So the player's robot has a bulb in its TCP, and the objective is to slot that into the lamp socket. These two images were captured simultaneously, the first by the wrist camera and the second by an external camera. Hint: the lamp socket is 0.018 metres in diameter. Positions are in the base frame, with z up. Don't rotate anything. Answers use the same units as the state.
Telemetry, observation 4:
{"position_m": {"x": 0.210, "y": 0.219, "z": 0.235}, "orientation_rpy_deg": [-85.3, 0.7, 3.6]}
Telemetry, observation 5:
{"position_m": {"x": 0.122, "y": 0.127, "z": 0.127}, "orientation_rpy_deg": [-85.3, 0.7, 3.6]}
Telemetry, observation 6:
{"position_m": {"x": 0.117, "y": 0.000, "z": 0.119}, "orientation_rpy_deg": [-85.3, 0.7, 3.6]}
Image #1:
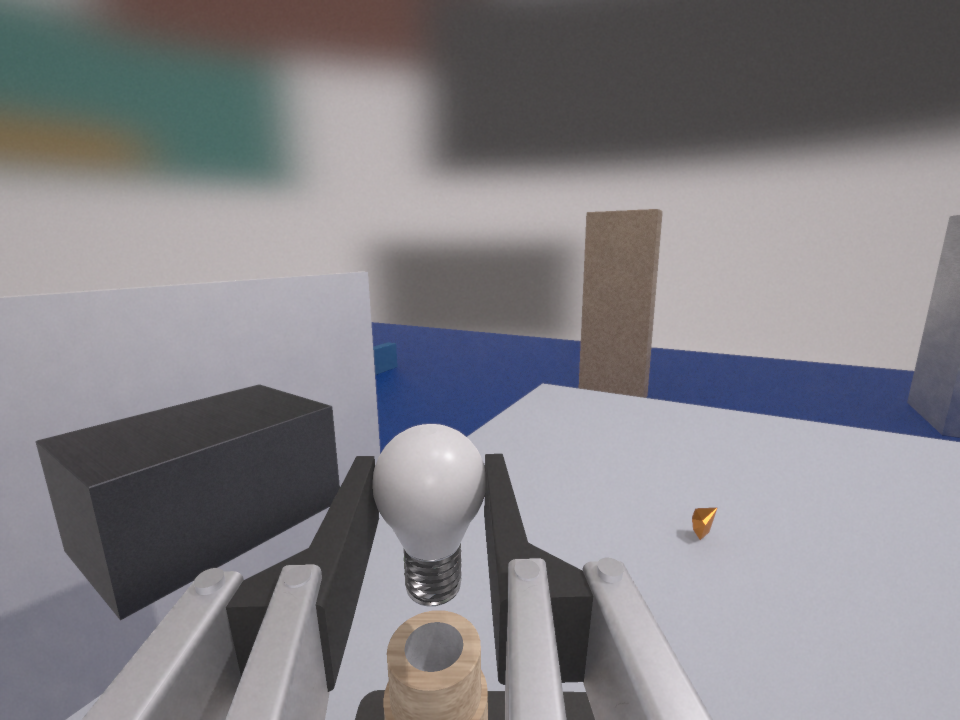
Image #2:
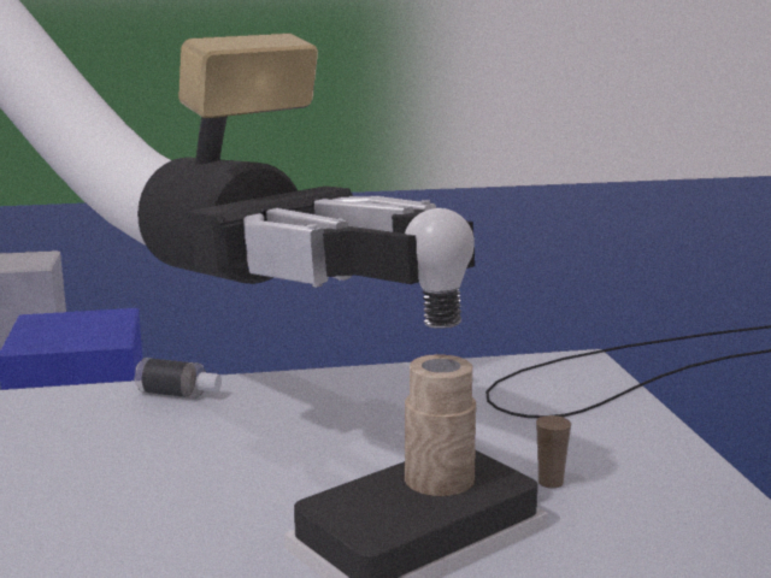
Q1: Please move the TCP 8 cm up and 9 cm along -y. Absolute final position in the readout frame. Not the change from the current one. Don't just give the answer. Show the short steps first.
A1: Now at {"x": 0.117, "y": 0.000, "z": 0.119}
Move by {"x": 0.000, "y": -0.090, "z": 0.080}
x: 0.117 + 0.000 = 0.117
y: 0.000 - 0.090 = -0.090
z: 0.119 + 0.080 = 0.199
Answer: {"x": 0.117, "y": -0.090, "z": 0.199}
